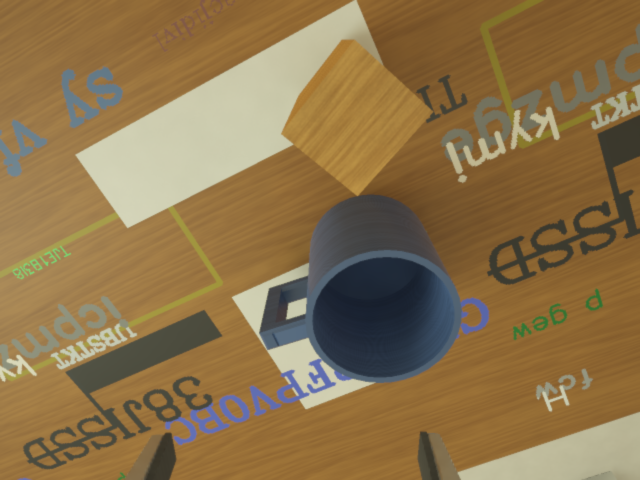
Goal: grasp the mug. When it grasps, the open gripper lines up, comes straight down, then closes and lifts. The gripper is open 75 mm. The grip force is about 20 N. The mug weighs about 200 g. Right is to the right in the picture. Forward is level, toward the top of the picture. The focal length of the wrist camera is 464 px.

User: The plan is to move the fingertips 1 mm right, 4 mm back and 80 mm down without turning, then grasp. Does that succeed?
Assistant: No.

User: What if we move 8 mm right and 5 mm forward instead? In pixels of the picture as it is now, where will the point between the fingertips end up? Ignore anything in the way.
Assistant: (323, 433)

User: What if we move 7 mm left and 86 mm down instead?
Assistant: (292, 300)

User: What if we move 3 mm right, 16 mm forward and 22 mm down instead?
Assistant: (308, 356)

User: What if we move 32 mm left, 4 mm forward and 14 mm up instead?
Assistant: (177, 473)

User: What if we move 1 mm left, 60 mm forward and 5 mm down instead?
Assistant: (288, 260)

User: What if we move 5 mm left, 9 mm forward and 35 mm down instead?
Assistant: (287, 349)

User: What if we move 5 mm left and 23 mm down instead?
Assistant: (284, 393)
